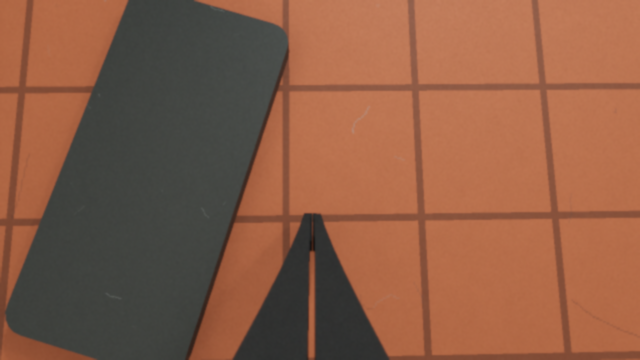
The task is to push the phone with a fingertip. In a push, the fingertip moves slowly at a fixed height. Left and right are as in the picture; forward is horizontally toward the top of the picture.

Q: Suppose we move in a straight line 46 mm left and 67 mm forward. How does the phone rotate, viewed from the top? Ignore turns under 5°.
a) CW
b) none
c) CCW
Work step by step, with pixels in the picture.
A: The push goes from (312, 218) to (196, 46).
In the picture, it goes mostly up.
The center of mass is at (158, 171).
The push's line passes right of the center of mass.
Pushing up, right of the center of mass, turns it counterclockwise.
Answer: c
